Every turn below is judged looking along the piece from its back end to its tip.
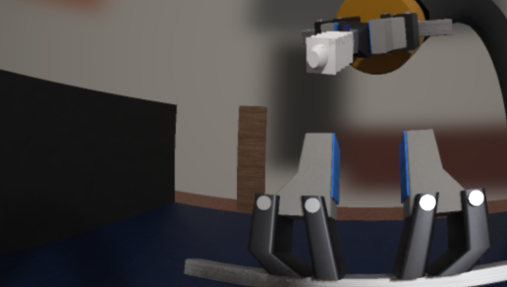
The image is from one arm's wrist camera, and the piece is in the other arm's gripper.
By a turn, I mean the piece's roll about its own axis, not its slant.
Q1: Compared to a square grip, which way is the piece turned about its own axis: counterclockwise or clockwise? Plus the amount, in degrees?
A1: 6 deg counterclockwise
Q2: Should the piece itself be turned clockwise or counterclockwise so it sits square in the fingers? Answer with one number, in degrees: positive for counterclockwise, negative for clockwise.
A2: -6
